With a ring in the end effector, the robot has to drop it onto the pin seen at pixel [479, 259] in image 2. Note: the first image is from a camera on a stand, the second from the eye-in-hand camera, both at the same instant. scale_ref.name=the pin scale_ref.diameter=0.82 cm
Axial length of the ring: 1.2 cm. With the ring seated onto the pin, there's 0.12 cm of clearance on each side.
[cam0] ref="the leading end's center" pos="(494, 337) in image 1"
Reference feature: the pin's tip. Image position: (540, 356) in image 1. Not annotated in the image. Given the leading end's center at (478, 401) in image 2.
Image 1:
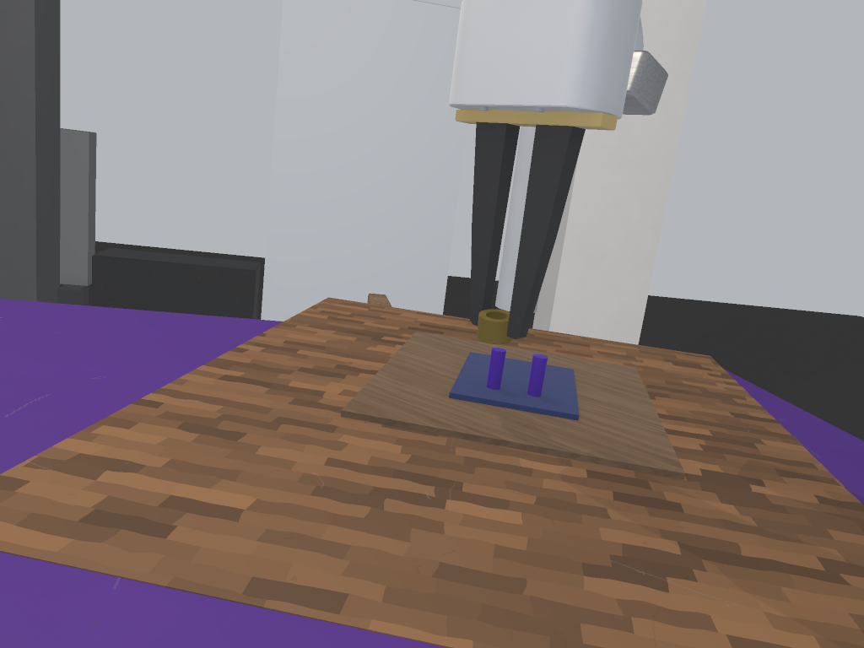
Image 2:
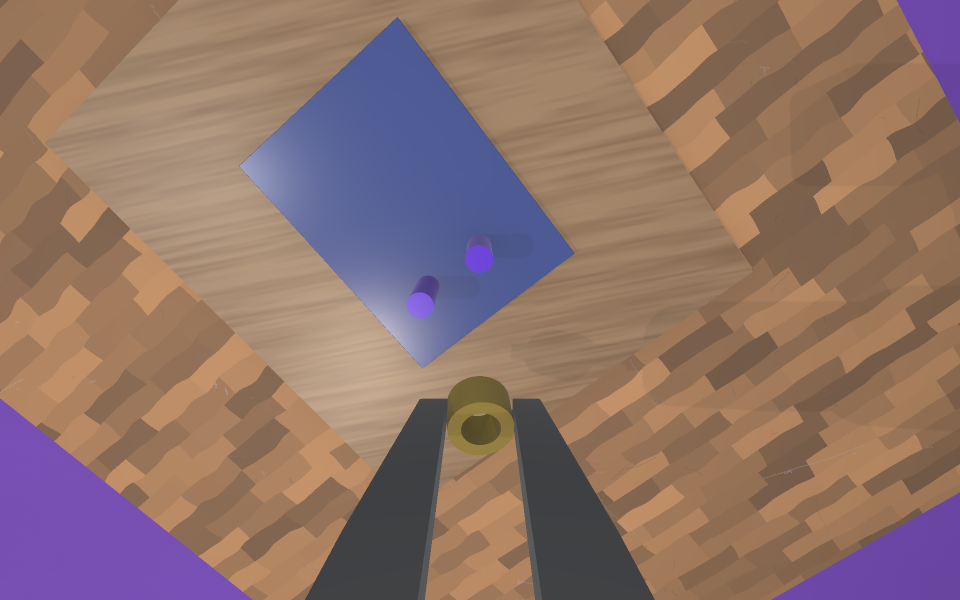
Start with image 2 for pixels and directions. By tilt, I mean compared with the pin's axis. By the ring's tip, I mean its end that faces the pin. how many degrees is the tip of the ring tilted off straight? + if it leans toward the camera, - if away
+9.2°
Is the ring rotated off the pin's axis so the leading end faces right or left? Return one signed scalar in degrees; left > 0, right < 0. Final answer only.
3.8
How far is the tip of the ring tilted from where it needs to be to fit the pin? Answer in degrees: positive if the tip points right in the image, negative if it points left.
-3.8°
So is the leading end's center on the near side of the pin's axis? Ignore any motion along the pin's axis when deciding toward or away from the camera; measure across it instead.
No
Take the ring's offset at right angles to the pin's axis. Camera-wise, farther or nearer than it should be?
Farther
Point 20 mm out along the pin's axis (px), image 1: (546, 320)
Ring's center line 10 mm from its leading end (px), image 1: (496, 319)
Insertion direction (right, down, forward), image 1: [-0.12, 0.97, 0.22]
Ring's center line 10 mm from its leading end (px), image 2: (480, 424)
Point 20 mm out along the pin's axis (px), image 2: (479, 274)
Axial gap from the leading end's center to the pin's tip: 13 mm
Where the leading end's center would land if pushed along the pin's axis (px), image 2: (478, 380)
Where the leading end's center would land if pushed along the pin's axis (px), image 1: (491, 362)
